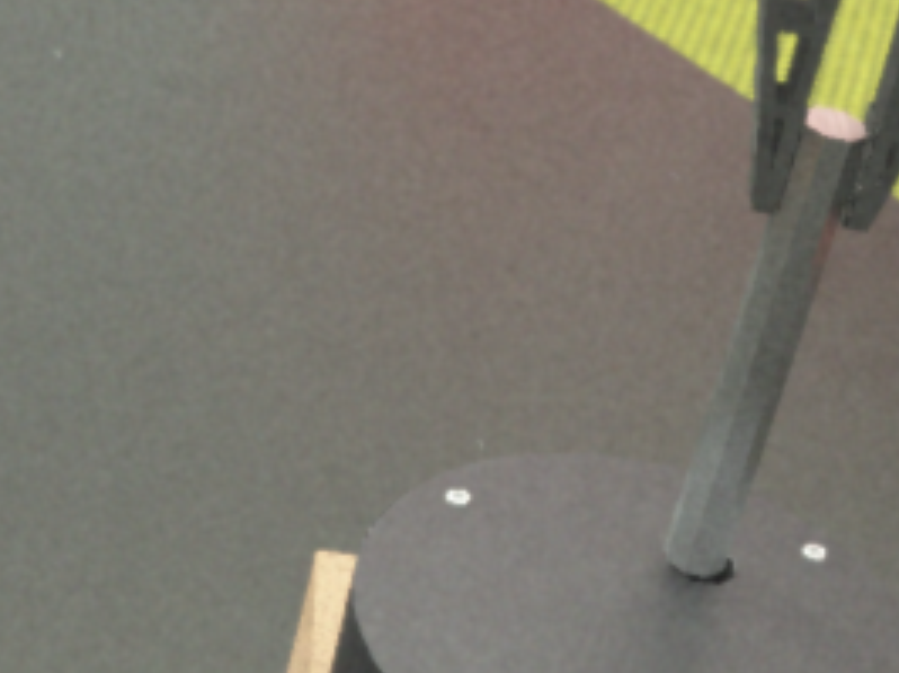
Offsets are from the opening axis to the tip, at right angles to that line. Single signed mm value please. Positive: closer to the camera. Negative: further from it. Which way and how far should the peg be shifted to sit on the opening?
-2.0
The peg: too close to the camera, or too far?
Too close
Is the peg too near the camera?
Yes
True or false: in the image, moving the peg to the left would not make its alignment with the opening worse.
False
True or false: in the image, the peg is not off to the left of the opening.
False
